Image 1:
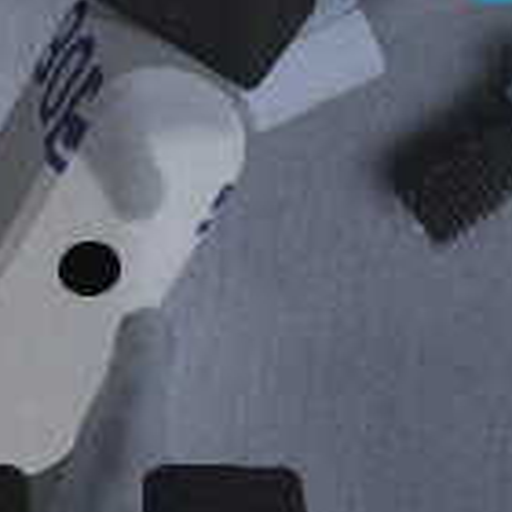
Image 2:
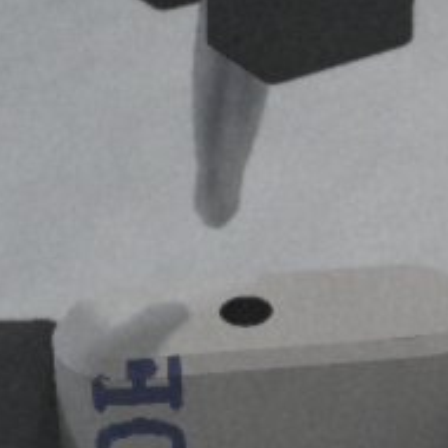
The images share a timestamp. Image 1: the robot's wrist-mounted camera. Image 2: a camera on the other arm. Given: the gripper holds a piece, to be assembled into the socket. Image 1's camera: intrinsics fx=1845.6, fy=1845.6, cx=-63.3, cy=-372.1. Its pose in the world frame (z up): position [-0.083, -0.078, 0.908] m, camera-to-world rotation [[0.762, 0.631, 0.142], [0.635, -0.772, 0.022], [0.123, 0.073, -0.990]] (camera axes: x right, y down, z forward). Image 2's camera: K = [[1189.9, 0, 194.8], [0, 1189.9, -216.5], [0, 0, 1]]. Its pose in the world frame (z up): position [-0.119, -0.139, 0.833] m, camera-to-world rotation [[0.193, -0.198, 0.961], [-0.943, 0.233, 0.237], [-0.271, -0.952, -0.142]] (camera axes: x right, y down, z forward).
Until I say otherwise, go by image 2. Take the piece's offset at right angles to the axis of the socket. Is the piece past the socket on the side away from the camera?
Yes
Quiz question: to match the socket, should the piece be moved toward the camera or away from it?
Toward it
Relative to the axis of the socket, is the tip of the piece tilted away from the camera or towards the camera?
Away
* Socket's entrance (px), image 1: [89, 268]
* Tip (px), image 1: [150, 321]
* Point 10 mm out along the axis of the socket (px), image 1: [102, 350]
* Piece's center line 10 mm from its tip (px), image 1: [129, 409]
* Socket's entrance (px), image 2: [246, 311]
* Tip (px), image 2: [214, 219]
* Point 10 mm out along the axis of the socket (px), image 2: [240, 210]
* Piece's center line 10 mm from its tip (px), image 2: [224, 133]
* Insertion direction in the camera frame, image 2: [0.05, 0.99, 0.15]
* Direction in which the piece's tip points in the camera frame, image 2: [-0.09, 0.92, 0.37]
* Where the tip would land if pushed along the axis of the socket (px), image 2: [218, 294]
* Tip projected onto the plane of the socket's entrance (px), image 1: [138, 259]
